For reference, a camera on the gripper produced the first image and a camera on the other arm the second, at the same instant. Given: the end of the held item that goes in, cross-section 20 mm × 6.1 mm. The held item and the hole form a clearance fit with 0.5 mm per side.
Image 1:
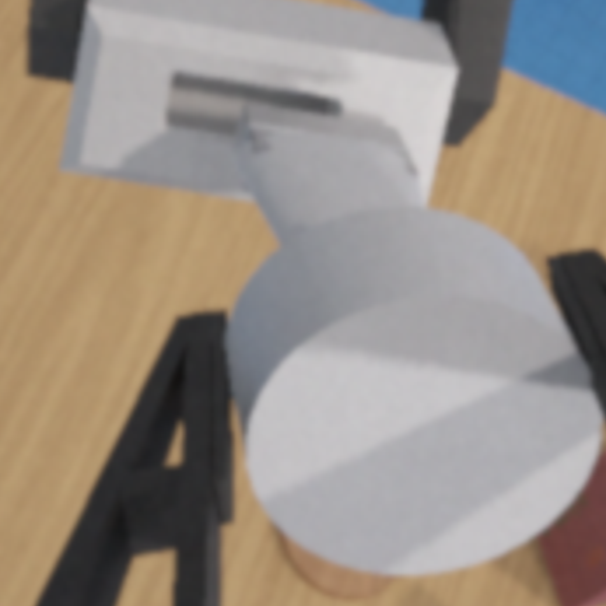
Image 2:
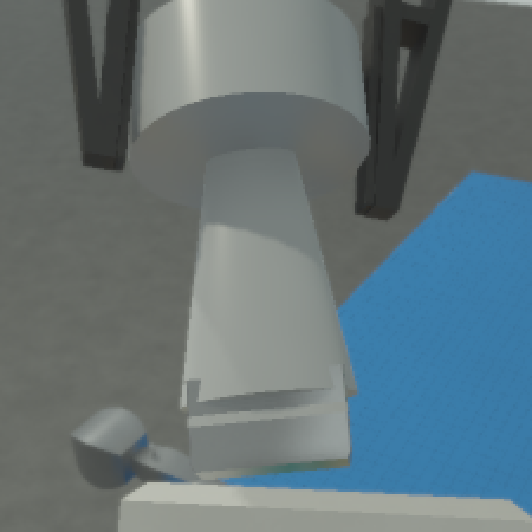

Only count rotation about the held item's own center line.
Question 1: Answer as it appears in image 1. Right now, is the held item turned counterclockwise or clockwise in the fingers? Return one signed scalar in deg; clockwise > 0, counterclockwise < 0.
23

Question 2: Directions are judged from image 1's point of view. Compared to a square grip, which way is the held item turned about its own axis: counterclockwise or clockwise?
Clockwise

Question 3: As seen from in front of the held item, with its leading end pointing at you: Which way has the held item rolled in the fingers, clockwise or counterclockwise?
Counterclockwise
